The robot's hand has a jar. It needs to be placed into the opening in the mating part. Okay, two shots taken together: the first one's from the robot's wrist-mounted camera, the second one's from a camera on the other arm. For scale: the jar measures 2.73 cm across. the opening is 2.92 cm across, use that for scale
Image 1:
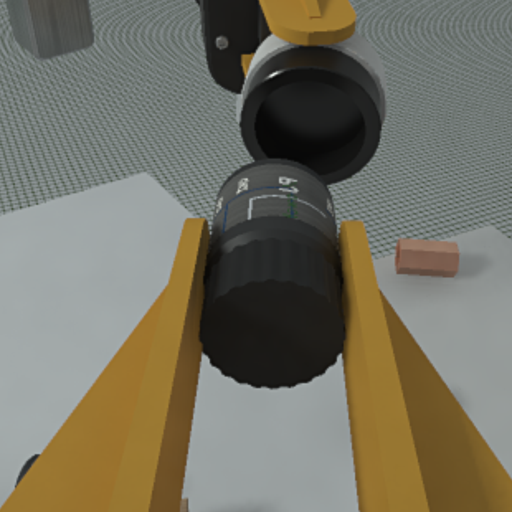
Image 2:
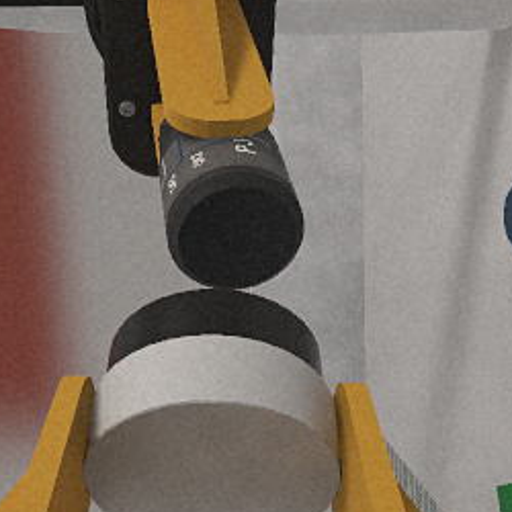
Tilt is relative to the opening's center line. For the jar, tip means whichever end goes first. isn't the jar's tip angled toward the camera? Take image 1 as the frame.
no

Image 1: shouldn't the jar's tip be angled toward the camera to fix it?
yes

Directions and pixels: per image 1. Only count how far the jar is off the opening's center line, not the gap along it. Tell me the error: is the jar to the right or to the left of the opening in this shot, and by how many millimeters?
To the left, 5.3 millimeters

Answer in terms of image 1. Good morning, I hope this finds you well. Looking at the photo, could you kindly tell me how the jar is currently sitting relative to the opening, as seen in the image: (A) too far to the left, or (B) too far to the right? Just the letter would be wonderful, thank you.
A

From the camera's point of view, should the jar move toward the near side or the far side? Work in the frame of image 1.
Toward the near side.

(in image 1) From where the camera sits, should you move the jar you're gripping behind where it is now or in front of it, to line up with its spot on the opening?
In front

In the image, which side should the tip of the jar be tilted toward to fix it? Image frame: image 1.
Right
